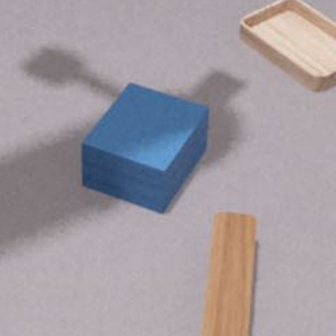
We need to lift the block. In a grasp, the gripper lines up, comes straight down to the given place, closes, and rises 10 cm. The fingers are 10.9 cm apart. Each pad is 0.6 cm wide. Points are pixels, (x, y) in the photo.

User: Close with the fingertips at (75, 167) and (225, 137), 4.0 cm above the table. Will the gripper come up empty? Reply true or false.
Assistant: true
